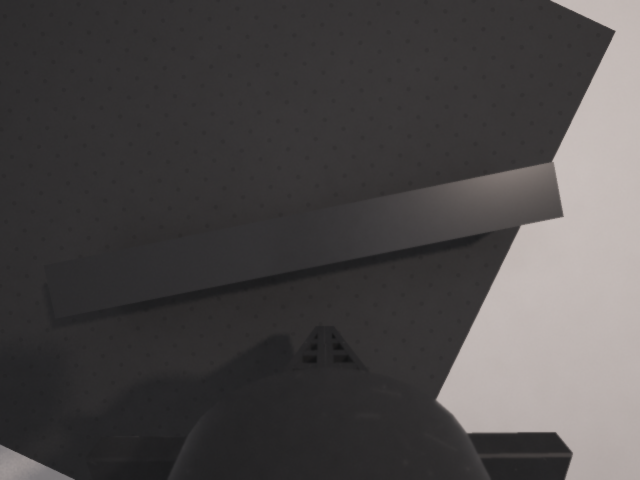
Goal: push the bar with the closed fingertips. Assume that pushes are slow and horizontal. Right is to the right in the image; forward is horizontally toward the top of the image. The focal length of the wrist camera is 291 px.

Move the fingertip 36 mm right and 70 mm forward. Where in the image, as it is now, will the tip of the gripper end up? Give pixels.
(420, 160)

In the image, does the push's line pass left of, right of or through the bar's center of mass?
Right of it

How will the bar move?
It slides, and turns counterclockwise by about 20° (seen from above).
